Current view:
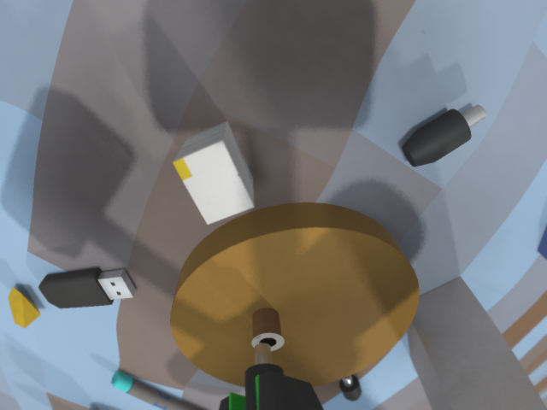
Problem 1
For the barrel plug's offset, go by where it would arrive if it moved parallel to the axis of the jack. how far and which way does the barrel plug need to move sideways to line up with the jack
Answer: 2 mm right
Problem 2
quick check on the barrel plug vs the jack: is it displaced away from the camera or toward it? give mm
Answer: toward the camera, 1 mm
